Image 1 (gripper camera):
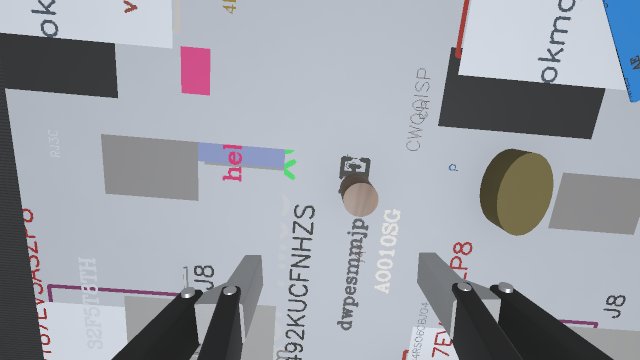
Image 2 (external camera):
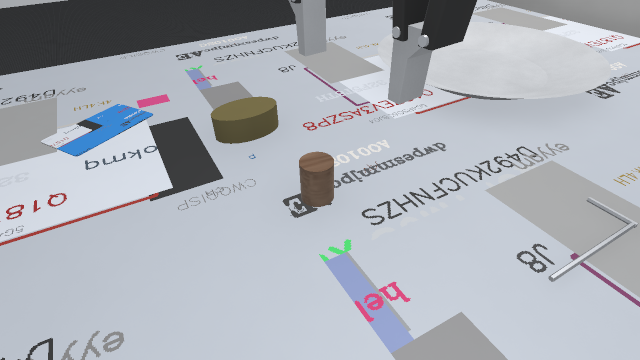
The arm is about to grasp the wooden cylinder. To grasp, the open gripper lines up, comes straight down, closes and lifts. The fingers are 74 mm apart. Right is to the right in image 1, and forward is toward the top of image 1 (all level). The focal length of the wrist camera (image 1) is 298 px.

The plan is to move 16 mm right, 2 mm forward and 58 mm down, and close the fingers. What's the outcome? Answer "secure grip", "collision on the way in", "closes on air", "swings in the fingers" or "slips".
closes on air

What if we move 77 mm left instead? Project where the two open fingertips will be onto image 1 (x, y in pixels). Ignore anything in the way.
(99, 271) and (256, 268)

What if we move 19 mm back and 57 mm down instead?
(278, 251) and (388, 250)
